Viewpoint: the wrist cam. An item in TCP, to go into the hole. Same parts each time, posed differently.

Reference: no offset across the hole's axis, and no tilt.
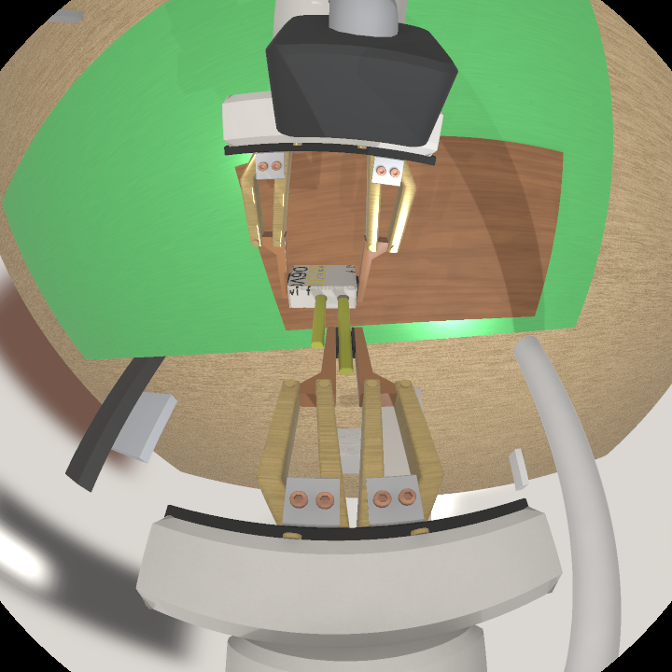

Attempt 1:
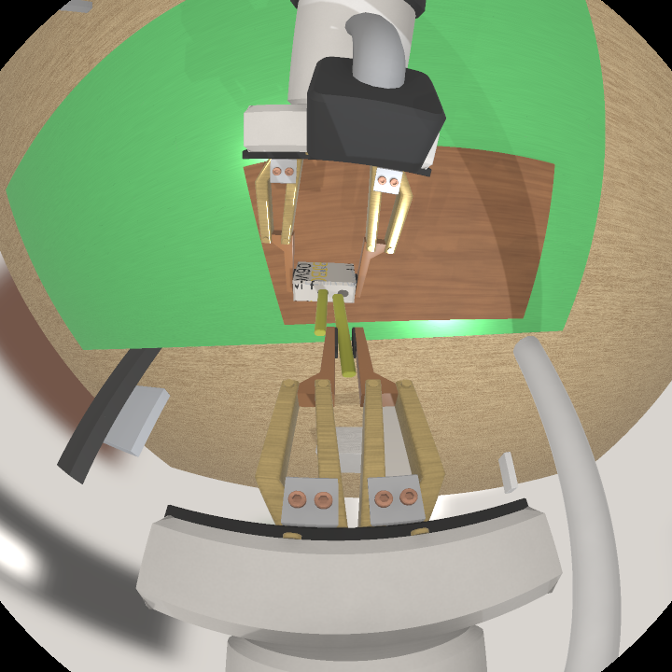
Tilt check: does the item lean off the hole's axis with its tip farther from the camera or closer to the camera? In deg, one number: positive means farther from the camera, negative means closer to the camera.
-6
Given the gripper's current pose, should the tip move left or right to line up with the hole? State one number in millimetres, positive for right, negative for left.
4.0
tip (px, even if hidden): (337, 296)
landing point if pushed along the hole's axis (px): (337, 281)
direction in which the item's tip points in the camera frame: [-0.09, -0.73, 0.68]

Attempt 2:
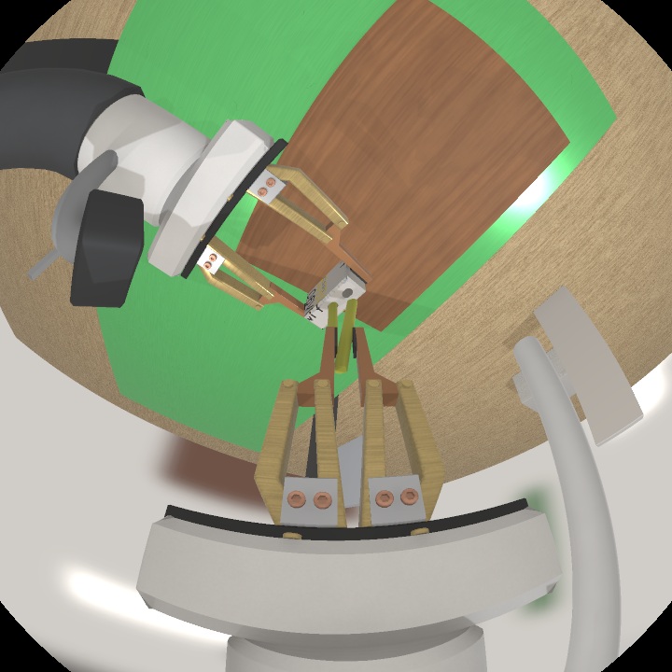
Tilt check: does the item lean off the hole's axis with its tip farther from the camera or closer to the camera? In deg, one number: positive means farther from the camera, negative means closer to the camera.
2
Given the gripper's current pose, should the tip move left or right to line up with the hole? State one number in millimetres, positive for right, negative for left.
-3.0
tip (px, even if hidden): (352, 301)
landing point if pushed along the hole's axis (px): (351, 296)
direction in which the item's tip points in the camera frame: [0.14, -0.63, 0.76]

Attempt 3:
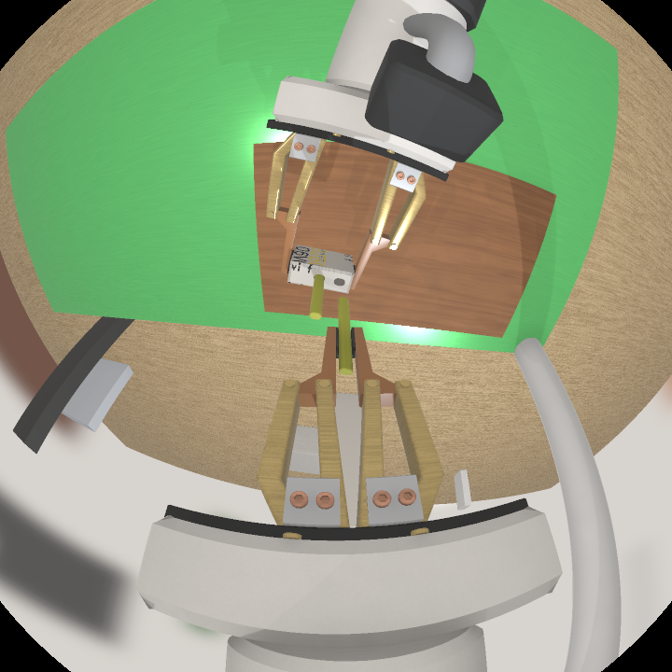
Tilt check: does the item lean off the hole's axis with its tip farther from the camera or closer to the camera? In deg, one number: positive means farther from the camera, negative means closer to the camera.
-1
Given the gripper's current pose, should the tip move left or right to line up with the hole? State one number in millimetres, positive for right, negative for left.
-2.4
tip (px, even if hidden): (343, 300)
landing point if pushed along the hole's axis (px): (342, 284)
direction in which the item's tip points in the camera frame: [0.00, -0.66, 0.75]
